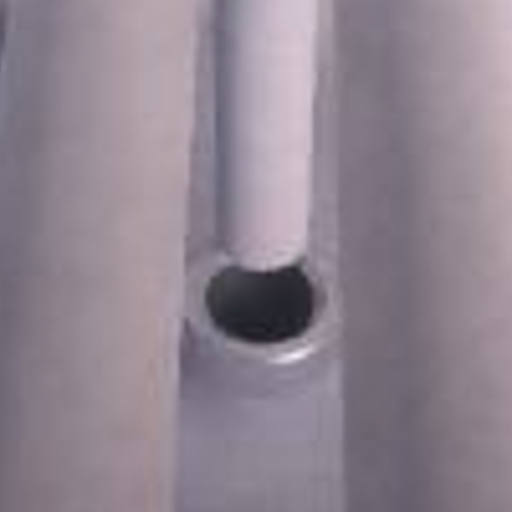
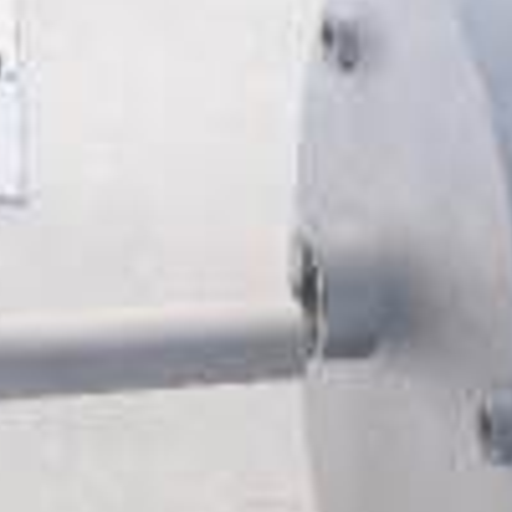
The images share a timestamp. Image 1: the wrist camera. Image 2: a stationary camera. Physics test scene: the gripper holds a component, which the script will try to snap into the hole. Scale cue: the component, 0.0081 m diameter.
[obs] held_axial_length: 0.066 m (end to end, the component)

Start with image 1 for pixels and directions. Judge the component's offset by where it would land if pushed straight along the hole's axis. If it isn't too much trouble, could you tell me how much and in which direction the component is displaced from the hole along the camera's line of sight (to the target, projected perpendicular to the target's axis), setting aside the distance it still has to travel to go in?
6 mm away from the camera

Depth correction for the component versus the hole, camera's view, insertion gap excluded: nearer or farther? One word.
nearer
